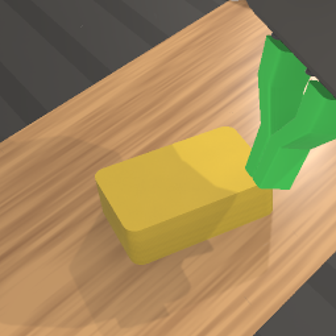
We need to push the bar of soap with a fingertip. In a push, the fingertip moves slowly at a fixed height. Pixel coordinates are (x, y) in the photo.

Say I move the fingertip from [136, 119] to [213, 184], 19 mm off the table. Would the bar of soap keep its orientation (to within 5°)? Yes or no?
No
